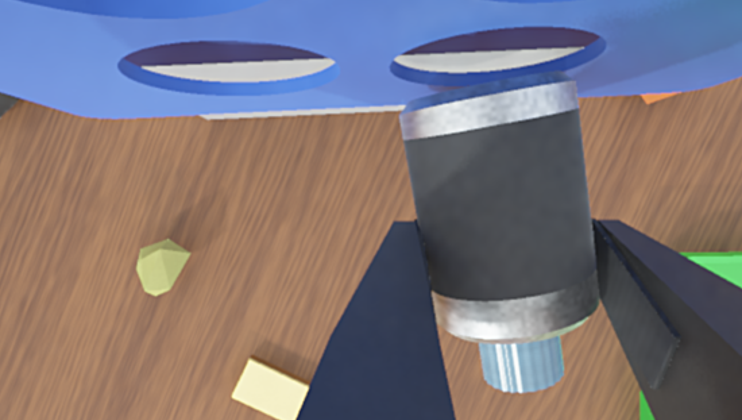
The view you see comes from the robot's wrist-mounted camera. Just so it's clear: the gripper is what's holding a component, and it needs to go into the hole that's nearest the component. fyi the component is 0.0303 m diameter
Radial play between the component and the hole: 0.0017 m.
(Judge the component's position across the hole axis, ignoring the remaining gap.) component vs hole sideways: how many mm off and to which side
2 mm, left
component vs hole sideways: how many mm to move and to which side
2 mm, right
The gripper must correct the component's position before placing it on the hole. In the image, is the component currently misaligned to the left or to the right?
To the left
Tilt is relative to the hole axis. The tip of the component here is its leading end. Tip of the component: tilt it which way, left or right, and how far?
5.9° to the right
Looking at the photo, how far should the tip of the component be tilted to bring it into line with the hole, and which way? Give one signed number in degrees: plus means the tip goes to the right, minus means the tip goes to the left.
5.9°
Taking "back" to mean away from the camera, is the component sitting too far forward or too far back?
too far back
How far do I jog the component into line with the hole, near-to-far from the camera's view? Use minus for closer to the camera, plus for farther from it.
-6 mm
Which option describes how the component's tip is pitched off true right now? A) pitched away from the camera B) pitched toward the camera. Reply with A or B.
B
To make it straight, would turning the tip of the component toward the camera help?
No
